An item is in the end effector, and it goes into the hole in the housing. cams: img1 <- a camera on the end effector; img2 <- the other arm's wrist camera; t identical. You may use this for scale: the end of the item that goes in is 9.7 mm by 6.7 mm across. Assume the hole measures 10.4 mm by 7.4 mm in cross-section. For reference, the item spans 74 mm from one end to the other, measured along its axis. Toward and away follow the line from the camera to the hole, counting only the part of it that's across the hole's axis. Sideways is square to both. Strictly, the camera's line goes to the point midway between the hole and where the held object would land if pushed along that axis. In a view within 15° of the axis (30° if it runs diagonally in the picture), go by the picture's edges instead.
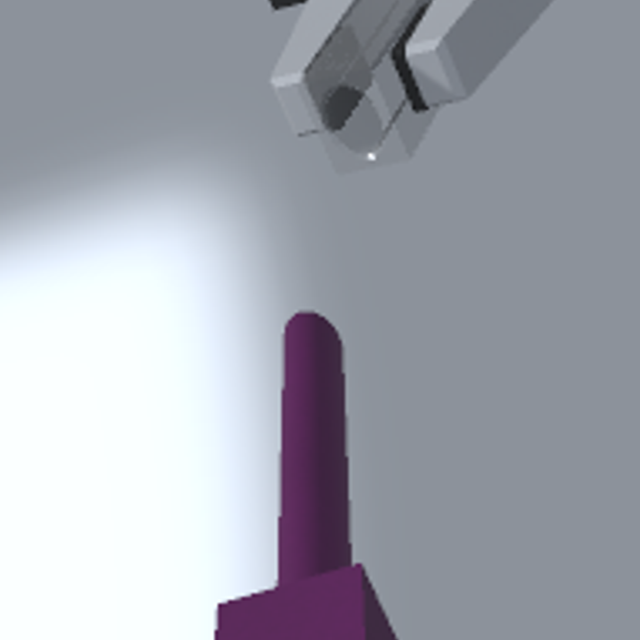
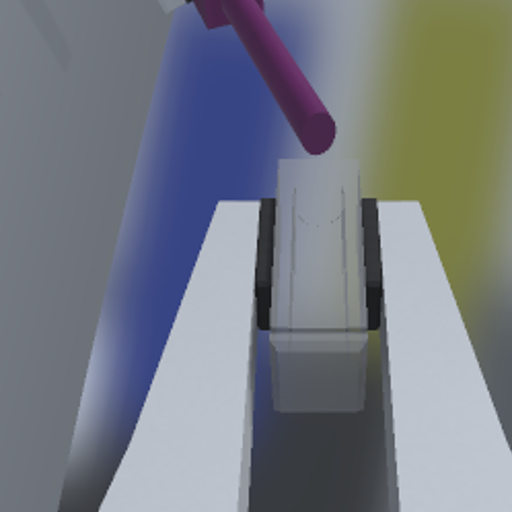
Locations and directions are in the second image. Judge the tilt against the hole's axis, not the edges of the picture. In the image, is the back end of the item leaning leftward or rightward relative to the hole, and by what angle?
Leftward, 21°
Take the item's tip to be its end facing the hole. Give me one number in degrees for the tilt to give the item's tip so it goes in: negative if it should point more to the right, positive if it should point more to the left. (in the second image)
+21°
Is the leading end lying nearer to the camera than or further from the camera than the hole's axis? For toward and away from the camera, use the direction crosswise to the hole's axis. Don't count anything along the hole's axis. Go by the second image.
Further
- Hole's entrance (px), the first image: [353, 122]
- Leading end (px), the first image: [313, 345]
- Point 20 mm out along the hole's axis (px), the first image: [301, 201]
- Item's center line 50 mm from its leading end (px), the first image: [315, 622]
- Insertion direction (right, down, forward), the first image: [0.34, -0.58, 0.74]
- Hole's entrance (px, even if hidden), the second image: [318, 197]
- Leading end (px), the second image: [318, 134]
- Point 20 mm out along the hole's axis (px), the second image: [318, 111]
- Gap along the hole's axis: 31 mm
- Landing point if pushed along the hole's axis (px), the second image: [318, 262]
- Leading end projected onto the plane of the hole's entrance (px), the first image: [390, 208]
